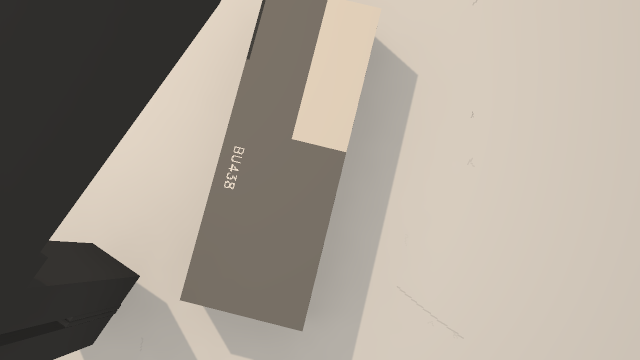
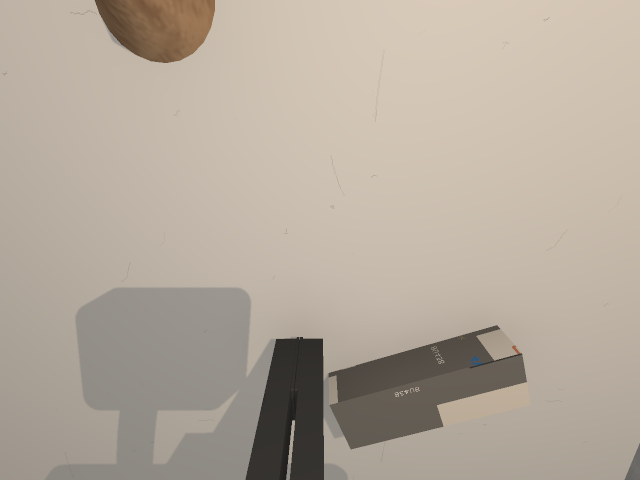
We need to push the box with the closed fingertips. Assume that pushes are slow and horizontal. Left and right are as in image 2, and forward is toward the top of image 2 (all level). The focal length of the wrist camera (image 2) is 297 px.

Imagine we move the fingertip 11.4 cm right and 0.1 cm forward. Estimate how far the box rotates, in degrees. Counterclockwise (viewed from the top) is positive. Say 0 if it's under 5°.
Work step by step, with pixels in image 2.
The push goes from (300, 350) to (506, 349).
In image 2, it goes mostly right.
The center of mass is at (423, 388).
The push's line passes above the center of mass.
Pushing right, above the center of mass, turns it clockwise.
Answer: -14

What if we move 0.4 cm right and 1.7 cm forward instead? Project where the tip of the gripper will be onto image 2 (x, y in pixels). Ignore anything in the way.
(307, 325)
